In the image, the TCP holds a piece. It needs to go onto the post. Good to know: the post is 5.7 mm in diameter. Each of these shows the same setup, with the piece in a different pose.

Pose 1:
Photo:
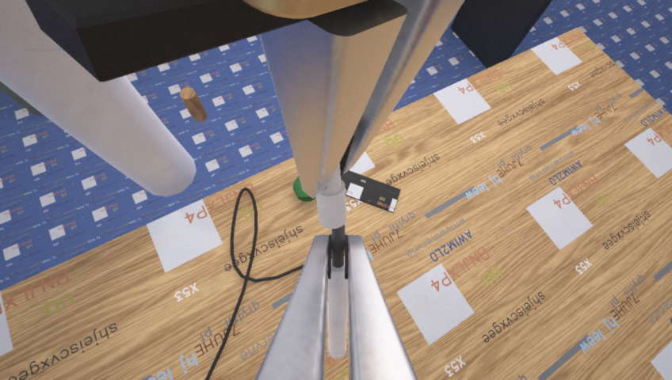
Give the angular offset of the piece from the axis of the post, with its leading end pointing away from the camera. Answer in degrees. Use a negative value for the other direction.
2
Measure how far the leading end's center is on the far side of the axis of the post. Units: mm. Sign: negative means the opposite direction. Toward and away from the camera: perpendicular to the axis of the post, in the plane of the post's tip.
-1
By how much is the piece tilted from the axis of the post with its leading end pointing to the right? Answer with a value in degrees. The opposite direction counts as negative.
3
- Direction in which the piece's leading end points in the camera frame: [0.04, 0.76, 0.65]

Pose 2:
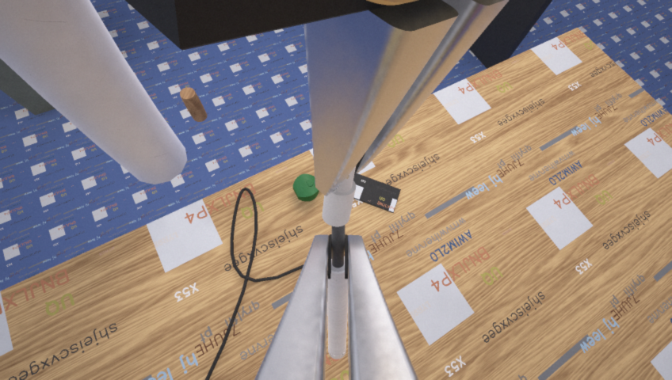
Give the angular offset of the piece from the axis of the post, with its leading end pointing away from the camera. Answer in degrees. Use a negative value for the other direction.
5
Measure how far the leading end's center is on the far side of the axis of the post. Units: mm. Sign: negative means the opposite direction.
-1
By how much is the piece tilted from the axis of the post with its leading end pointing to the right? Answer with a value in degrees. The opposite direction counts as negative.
-6
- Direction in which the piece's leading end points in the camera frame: [-0.13, 0.72, 0.69]

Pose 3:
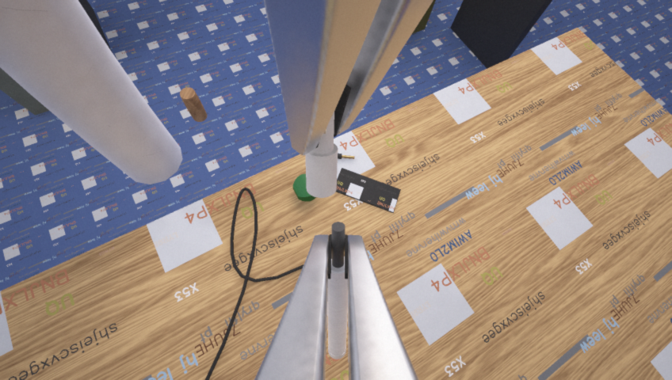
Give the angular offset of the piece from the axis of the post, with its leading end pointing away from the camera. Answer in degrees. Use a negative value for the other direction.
-2
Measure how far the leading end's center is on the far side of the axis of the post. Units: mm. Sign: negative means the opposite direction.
-1
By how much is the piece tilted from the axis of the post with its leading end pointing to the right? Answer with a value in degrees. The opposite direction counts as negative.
-2
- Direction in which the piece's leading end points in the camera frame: [-0.05, 0.80, 0.60]

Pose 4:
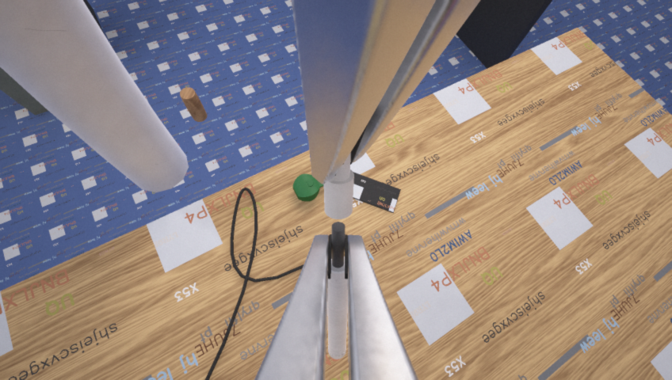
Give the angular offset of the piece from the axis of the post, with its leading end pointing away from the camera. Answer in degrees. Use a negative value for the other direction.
0
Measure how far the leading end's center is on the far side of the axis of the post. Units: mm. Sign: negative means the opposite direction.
0
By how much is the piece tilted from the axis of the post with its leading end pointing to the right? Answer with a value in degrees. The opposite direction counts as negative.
0
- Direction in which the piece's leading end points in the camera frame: [-0.02, 0.78, 0.63]

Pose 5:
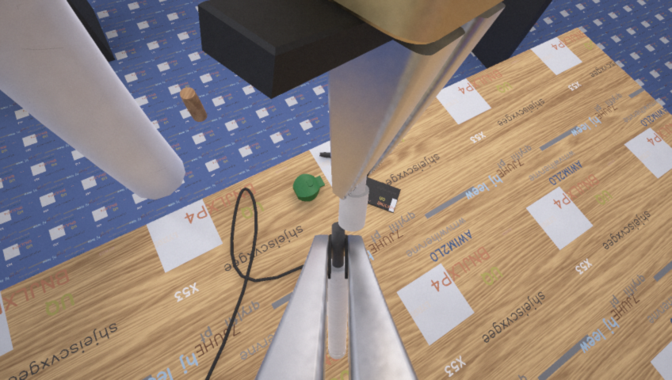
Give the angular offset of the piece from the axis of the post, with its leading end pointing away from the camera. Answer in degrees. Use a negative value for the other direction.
-3
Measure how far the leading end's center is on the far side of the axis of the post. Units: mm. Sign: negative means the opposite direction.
1
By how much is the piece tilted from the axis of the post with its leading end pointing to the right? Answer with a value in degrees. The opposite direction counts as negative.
-2
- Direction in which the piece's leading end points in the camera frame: [-0.06, 0.81, 0.59]

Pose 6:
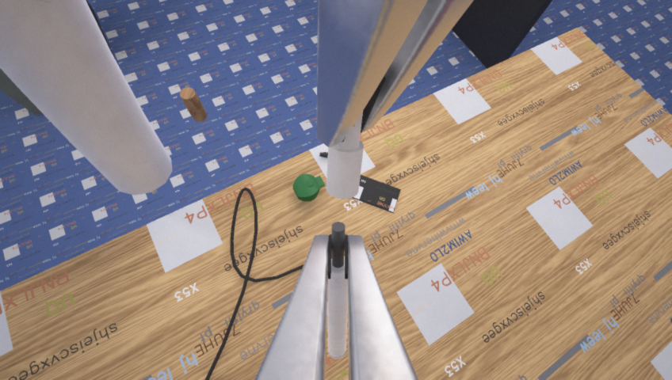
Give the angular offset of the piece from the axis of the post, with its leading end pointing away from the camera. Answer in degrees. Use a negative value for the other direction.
-5
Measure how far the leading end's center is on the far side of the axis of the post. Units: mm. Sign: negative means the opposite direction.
-8
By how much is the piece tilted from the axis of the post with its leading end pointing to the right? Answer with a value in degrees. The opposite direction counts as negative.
-3
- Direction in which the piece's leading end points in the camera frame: [-0.08, 0.83, 0.56]

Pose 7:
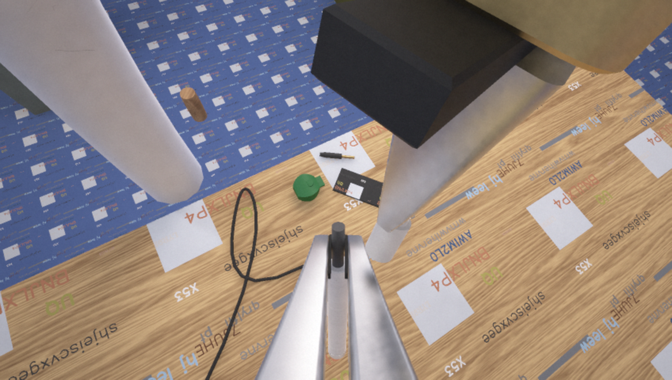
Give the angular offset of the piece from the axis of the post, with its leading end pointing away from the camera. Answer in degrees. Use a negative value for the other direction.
-3
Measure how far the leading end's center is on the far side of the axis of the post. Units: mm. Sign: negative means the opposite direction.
-13
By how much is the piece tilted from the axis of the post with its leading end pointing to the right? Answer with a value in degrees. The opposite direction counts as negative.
-15
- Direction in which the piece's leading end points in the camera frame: [-0.29, 0.76, 0.58]
